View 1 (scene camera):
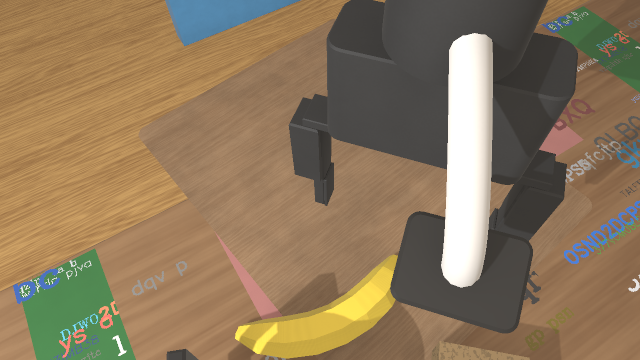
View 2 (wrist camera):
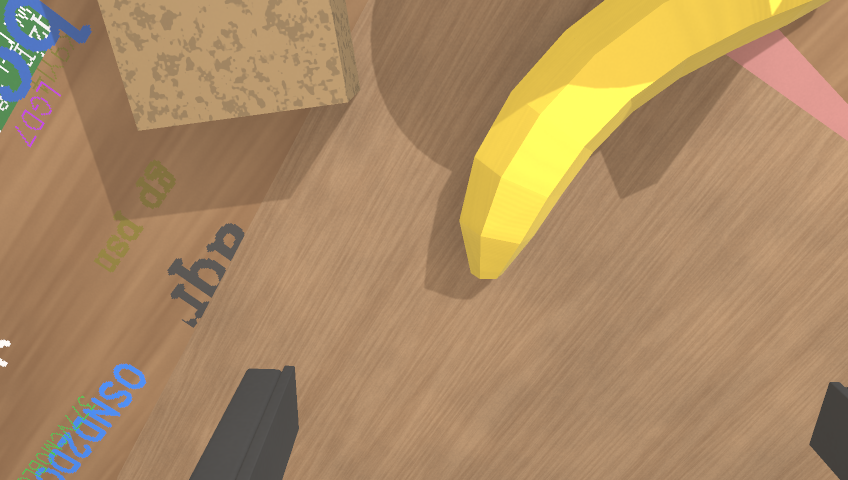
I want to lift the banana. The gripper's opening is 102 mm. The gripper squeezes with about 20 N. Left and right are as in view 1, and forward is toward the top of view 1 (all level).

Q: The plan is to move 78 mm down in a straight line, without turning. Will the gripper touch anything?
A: No
